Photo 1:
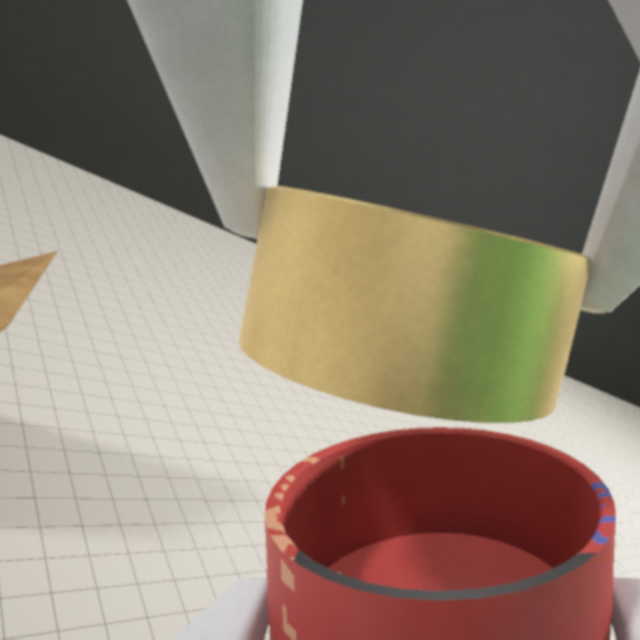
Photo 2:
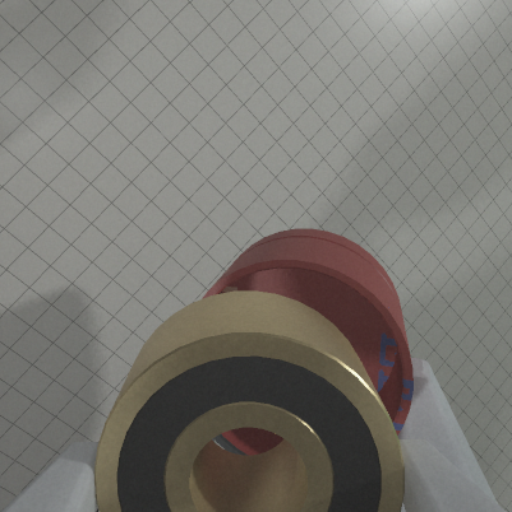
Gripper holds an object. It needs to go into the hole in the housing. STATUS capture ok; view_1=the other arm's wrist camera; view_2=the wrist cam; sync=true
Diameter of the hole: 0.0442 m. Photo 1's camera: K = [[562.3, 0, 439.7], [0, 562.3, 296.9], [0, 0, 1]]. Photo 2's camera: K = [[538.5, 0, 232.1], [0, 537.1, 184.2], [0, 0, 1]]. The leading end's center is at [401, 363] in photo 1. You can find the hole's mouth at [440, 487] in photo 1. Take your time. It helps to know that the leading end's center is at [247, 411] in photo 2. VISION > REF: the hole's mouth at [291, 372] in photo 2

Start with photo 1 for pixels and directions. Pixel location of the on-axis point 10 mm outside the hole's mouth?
[440, 420]

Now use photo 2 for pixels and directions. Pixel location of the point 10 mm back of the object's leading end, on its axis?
[248, 443]

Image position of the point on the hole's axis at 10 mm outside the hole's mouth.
[284, 397]

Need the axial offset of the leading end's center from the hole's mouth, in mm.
17.9

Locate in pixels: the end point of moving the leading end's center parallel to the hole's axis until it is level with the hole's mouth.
[265, 365]

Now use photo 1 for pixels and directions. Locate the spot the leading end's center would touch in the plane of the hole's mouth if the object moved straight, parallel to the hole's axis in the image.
[402, 485]

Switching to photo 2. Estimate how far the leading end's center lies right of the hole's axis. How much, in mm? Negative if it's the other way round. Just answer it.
-5.5

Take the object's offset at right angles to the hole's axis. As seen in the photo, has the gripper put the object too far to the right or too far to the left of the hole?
It has put it too far to the left.

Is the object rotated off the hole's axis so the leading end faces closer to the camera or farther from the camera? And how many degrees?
6° farther

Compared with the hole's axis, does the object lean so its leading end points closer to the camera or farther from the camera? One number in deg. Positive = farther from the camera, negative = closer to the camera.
+6

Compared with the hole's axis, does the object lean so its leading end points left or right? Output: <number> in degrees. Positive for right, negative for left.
-11

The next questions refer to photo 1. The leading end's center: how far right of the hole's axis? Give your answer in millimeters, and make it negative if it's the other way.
-5.5

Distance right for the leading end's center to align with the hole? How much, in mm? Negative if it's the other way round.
+5.5
